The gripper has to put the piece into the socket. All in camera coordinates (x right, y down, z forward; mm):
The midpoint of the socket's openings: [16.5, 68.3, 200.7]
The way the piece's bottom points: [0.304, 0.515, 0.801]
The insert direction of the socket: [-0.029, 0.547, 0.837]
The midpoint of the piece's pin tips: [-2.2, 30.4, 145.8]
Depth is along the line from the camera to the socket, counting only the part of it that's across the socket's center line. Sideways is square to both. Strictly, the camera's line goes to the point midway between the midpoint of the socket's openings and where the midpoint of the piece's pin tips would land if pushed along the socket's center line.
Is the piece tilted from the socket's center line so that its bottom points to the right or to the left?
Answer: right
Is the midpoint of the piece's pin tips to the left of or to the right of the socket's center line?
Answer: left
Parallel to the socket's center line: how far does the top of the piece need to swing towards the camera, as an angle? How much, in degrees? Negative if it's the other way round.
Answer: -4.9
